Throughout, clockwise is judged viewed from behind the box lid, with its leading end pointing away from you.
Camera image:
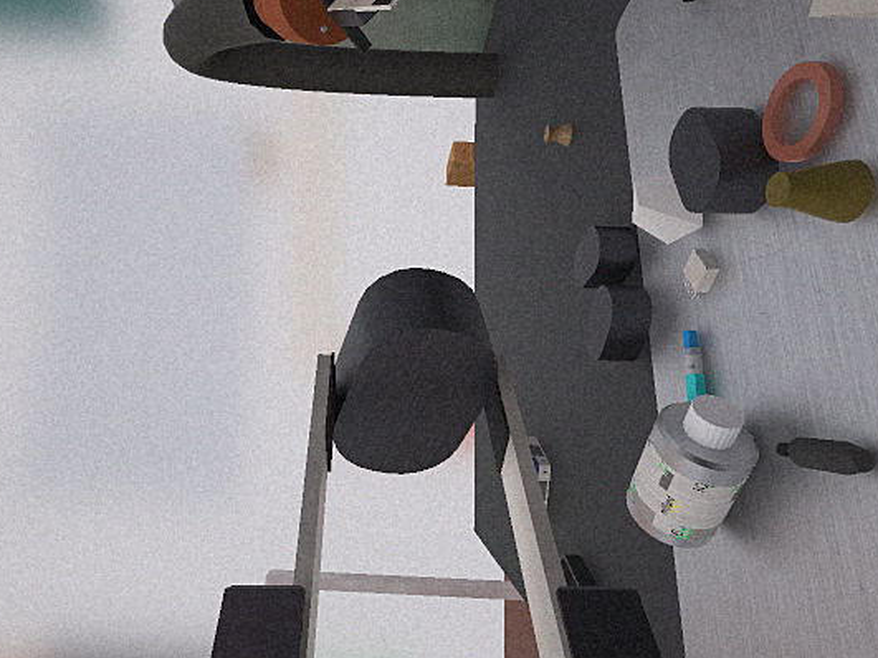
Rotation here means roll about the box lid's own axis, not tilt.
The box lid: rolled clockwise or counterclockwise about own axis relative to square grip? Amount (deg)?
Clockwise, 17.3°
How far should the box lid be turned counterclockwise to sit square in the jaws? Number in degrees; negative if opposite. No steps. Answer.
+17.3
